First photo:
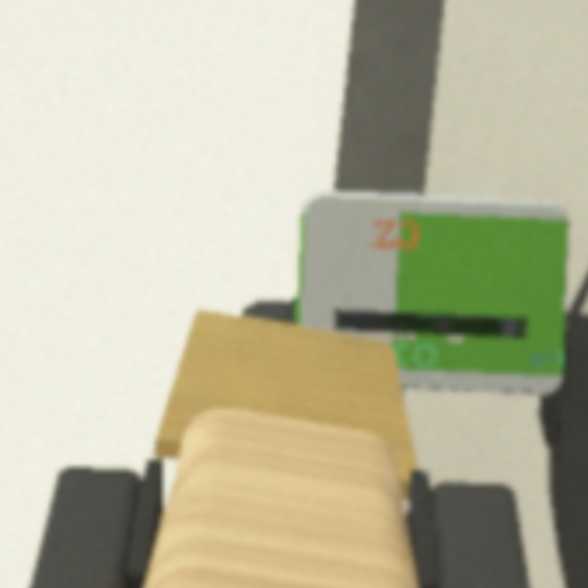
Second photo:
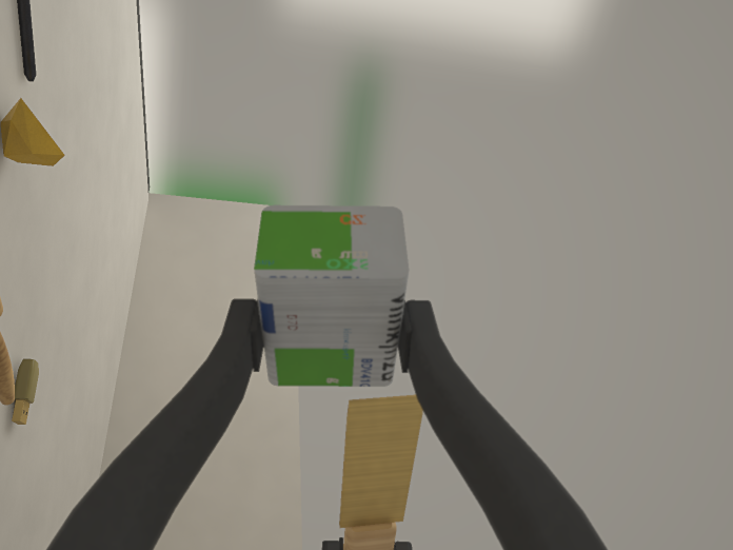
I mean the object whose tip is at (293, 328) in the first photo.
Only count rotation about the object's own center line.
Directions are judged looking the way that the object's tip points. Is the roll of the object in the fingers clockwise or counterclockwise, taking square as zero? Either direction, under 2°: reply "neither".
Clockwise
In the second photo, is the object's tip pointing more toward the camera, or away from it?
Toward
